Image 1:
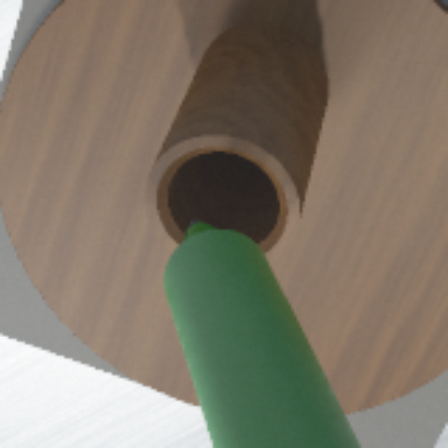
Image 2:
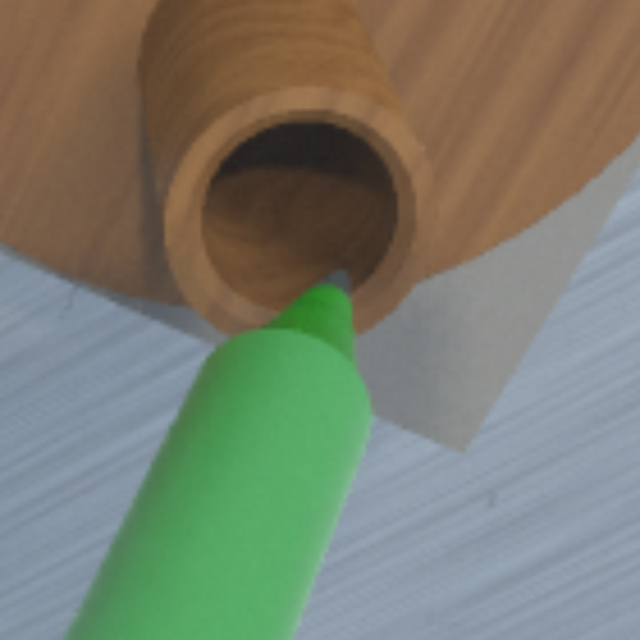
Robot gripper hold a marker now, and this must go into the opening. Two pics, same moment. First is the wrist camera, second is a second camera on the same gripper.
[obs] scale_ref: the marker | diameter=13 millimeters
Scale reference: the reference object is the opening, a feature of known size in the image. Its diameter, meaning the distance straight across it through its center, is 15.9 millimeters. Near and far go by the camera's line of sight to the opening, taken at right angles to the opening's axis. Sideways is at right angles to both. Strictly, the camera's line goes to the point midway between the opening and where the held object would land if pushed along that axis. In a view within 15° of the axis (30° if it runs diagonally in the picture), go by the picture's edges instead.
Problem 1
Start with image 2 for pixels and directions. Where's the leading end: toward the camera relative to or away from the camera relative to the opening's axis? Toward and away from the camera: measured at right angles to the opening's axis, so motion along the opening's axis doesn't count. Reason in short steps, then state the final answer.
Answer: Image 2: leading end at [340, 276], opening at [300, 223]
Image 1: leading end at [195, 224], opening at [222, 207]
Let g be the gap along the axis, d the offset away from image 2's camera, and s the offset to the right in image 2
s ≈ 1.6 mm
In image 2 it looks 4.8 mm out along the axis: 0.35 g + 0.94 d - 0.01 s = 4.8
In image 1 it looks 3.4 mm out along the axis: 0.48 g - 0.64 d + 0.6 s = 3.4
Solving: g = 8.0 mm, d = 2.2 mm
So: Away
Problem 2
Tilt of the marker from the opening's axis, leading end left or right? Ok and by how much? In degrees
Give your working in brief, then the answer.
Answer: Leading end at [340, 276]
30 mm back along its center line: [250, 479]
If it were straight, that would be at [394, 440]
The difference has a component of 149.2 px left
At about 15.07 px/mm, that's 149.2 / 15.07 = 9.9 mm
Its tail end leans asin(9.9 / 30) = 19° that way, so its leading end points right
So: Right, 19°
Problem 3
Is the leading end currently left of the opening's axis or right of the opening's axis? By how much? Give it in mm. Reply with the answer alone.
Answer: Right, 1.6 mm
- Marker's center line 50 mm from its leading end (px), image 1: [258, 379]
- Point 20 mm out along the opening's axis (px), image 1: [198, 277]
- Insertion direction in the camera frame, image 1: [0.00, -0.55, 0.84]
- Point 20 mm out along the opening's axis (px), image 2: [329, 317]
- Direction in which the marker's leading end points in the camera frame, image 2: [0.31, -0.62, 0.72]
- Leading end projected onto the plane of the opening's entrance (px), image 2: [328, 240]
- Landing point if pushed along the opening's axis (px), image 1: [204, 197]
